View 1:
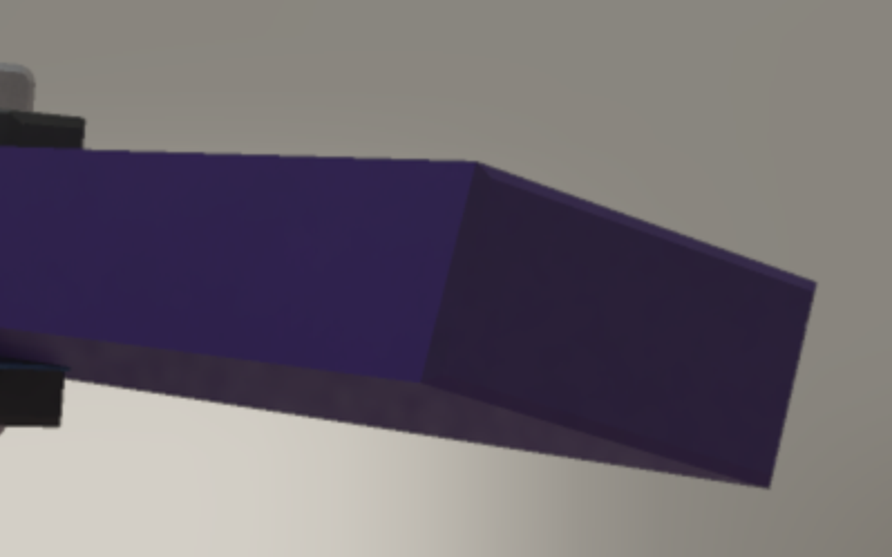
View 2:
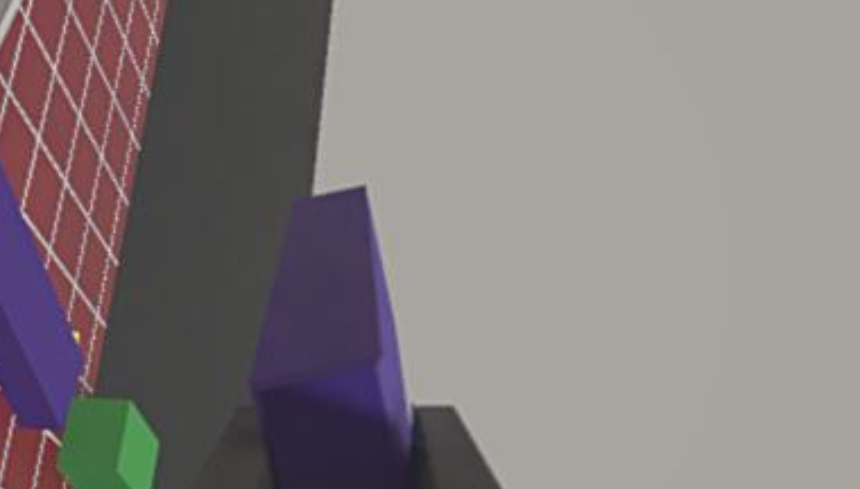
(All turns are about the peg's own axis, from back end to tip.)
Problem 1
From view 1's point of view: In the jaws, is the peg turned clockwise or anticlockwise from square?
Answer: clockwise

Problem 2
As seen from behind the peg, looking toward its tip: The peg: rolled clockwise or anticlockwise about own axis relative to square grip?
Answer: anticlockwise
